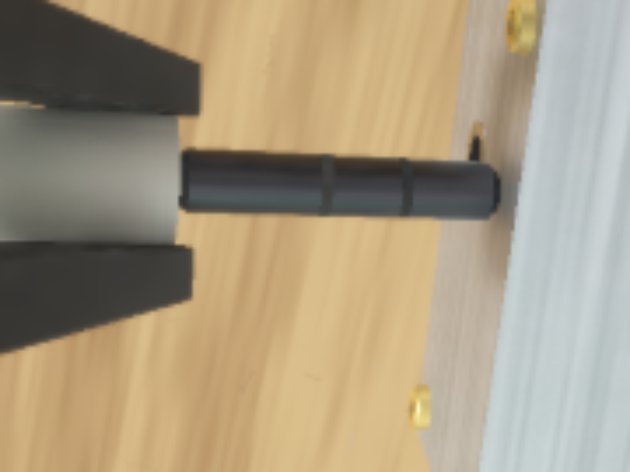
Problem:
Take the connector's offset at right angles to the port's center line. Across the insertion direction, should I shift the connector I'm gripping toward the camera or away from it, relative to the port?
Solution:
I should shift it away from the camera.
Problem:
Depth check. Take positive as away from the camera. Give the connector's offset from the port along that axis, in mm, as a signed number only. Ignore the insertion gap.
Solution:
-11.5
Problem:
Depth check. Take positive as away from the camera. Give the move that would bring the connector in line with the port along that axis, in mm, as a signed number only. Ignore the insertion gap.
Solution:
+11.5
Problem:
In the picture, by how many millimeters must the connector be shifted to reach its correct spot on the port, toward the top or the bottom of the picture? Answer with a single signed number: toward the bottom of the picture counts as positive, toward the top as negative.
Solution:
-3.0 mm
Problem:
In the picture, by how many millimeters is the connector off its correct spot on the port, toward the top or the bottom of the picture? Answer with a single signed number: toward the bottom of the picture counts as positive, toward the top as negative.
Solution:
+3.0 mm
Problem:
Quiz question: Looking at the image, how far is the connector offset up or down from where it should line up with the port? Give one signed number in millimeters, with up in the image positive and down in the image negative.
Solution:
-3.0 mm
